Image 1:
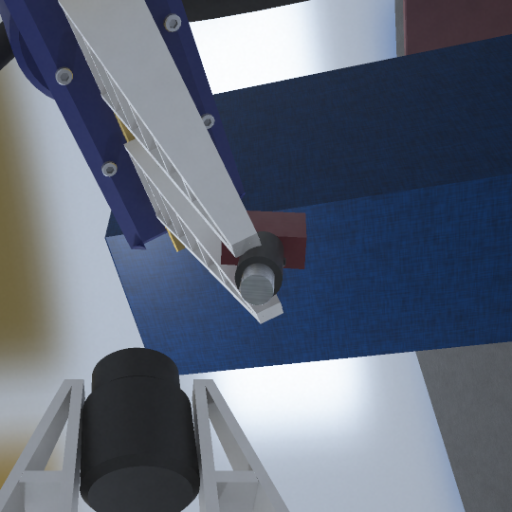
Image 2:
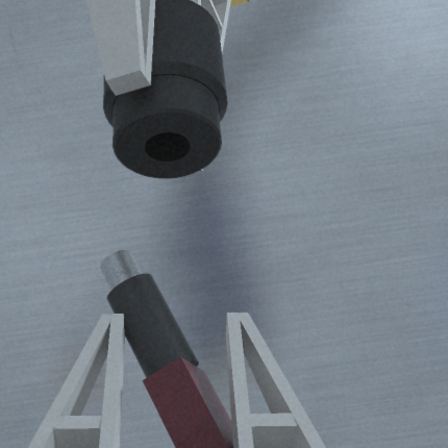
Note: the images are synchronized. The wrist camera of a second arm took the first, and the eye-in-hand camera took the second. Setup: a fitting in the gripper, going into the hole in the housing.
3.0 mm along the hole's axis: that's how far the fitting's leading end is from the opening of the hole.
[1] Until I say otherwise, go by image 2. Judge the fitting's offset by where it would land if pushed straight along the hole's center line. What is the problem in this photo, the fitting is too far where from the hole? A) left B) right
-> A

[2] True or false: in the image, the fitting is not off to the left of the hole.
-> False

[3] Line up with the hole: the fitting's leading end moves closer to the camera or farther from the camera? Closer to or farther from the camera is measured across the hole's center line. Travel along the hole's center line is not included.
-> Closer

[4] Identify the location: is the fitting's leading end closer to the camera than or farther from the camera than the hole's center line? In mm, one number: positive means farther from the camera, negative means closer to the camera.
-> 26.1

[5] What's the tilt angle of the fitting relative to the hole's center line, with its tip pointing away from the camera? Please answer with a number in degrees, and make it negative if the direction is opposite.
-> -6

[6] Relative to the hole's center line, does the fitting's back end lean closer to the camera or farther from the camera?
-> Farther

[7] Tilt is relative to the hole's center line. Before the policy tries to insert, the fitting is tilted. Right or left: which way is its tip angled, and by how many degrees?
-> Left, 25 degrees

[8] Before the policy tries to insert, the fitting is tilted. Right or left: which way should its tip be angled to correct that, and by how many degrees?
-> Right, 25 degrees
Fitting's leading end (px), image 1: (256, 290)
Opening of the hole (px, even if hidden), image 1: (135, 375)
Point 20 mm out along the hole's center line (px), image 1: (132, 300)
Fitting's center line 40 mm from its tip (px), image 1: (266, 227)
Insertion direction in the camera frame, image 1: [0.04, 0.63, -0.77]
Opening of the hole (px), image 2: (167, 147)
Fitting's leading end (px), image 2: (114, 259)
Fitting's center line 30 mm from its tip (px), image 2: (199, 421)
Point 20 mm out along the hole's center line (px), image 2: (173, 267)
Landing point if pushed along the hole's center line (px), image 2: (115, 244)
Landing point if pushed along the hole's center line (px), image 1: (259, 302)
